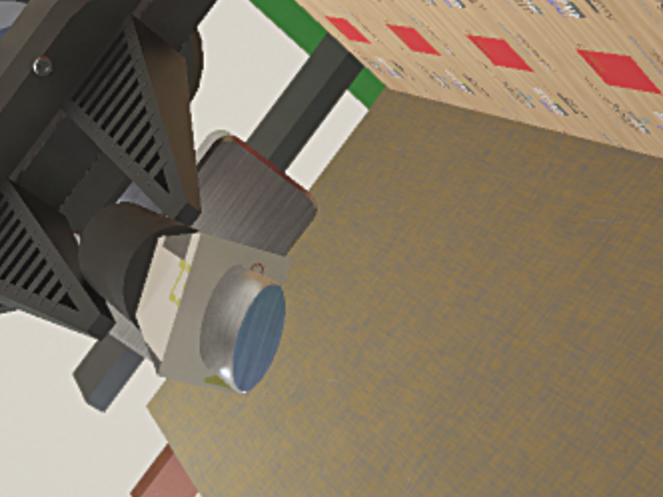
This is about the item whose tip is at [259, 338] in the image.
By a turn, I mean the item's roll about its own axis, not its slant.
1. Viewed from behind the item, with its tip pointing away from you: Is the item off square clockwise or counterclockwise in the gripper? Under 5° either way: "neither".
Clockwise
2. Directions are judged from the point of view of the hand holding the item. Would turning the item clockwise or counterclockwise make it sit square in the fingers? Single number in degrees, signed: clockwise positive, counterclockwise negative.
-19
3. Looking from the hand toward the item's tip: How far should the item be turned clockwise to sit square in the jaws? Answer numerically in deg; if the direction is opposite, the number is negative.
-19
